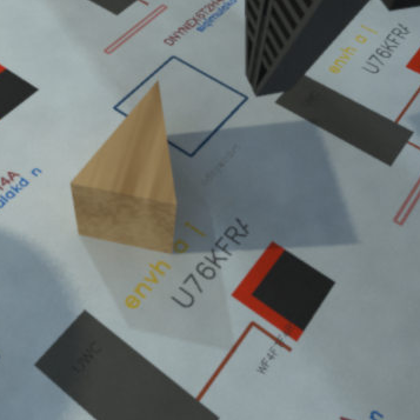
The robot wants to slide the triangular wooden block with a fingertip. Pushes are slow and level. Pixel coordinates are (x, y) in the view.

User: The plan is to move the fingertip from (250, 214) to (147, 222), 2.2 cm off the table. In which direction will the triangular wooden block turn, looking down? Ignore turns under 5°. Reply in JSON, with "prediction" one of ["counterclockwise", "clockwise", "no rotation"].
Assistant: {"prediction": "clockwise"}
